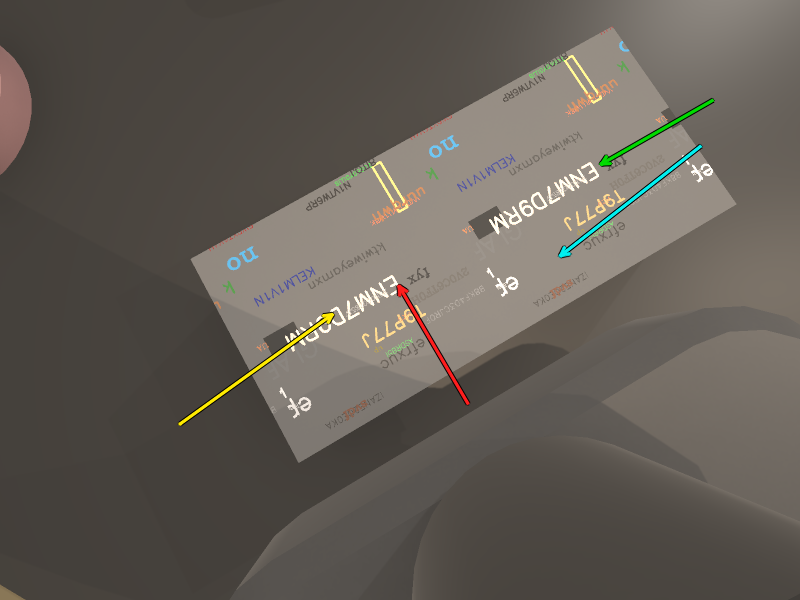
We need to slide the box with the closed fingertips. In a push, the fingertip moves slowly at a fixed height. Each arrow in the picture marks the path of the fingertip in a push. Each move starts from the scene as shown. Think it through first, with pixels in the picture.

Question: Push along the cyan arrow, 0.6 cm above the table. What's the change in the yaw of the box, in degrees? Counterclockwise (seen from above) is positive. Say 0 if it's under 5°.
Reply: Center of mass: (456, 248)
Path: (700, 146) to (560, 255)
Looking along the push, its line passes 2.9 cm left of the center of mass.
Pushing on the left turns it clockwise.
Answer: -9

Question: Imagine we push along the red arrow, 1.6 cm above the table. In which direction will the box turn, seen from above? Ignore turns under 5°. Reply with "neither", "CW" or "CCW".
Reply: Center of mass: (456, 248)
Path: (467, 403) to (399, 286)
Looking along the push, its line passes 2.7 cm left of the center of mass.
Pushing on the left turns it clockwise.
Answer: CW
